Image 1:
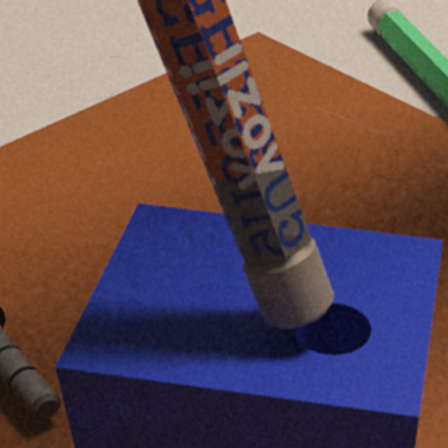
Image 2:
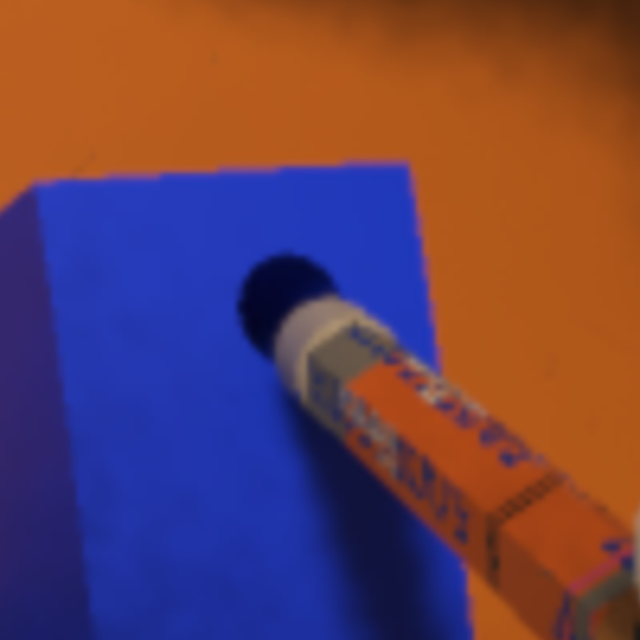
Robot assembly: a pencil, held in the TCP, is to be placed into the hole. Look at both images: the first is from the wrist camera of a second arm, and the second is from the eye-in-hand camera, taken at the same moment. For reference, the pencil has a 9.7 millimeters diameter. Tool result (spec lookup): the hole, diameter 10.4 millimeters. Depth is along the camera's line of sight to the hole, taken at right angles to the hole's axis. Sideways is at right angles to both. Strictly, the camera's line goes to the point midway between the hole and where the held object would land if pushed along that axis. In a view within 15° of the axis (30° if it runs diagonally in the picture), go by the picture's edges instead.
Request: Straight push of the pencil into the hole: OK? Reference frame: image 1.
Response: No. Swing the pencil's rear end 20° right and 12° closer to the camera, pivoting on its leading end. Move the pencil 4.2 mm right and 0.6 mm farther from the camera. Then push it straight in.
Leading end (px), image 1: (300,312)
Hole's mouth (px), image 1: (332,328)
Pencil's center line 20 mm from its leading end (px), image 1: (247,172)
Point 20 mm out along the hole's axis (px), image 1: (338,202)
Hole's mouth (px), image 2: (292,311)
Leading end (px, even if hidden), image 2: (324,350)
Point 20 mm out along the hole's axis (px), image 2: (381,270)
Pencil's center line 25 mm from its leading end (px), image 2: (409,423)
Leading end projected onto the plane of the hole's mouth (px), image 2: (311,355)
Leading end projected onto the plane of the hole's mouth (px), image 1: (300,330)
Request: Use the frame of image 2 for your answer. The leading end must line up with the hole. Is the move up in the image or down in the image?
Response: Up
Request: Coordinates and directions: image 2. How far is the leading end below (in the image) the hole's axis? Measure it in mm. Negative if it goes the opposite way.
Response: 4.3
